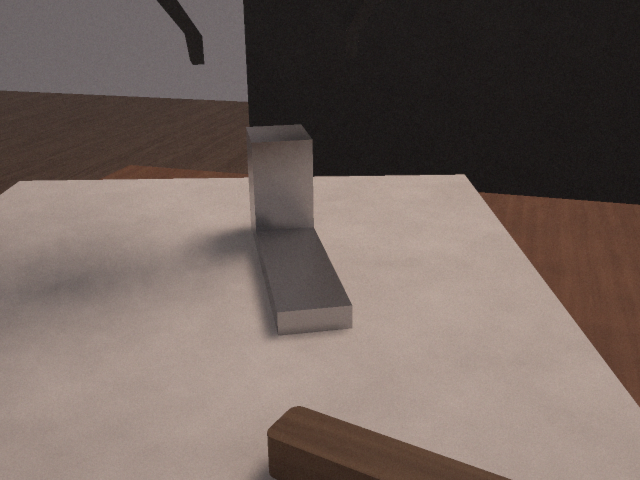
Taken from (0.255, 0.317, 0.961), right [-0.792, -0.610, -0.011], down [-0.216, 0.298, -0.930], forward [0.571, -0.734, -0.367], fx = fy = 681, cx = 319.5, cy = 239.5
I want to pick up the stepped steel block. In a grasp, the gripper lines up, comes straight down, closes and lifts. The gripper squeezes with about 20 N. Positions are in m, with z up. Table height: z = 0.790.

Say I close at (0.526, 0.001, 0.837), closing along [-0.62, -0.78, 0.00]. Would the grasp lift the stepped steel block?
Yes.
